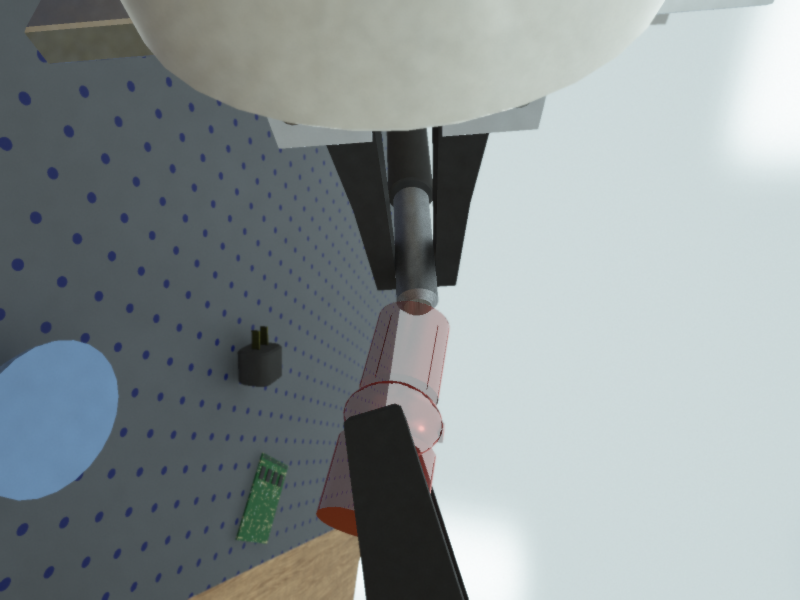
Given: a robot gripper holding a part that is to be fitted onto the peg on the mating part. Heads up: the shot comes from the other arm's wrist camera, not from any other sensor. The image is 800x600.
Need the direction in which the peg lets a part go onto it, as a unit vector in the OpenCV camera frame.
[-0.03, -0.80, 0.60]
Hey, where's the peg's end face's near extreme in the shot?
(417, 299)
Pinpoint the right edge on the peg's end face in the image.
(431, 306)
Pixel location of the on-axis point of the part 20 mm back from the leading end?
(398, 394)
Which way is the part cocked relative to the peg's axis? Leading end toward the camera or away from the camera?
away
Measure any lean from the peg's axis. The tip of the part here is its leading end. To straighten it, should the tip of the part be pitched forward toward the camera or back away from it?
The tip should be pitched forward toward the camera.
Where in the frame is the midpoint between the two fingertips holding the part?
(387, 435)
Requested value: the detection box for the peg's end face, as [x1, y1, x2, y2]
[403, 298, 431, 315]
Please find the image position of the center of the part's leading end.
(413, 323)
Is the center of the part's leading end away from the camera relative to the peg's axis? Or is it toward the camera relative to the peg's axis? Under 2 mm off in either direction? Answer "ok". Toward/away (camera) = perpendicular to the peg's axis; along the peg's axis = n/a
toward
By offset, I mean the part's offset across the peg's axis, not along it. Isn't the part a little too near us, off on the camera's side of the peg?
Yes
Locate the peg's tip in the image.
(417, 307)
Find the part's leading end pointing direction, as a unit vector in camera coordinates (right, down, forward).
[0.19, -0.76, 0.62]
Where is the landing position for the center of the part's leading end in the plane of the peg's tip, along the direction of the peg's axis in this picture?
(412, 289)
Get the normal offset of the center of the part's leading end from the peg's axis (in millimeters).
8 mm
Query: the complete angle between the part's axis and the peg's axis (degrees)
13 deg
